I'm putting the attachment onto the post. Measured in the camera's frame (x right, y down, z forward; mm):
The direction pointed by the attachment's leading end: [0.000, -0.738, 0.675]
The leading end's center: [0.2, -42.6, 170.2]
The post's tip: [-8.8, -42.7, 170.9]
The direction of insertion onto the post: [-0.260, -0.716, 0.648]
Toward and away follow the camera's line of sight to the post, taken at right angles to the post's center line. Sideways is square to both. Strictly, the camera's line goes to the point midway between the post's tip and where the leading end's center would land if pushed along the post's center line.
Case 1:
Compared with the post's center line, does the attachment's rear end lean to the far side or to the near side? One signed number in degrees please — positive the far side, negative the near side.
-5

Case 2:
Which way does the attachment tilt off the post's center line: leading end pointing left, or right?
right

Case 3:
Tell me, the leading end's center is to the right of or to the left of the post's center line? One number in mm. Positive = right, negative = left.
8
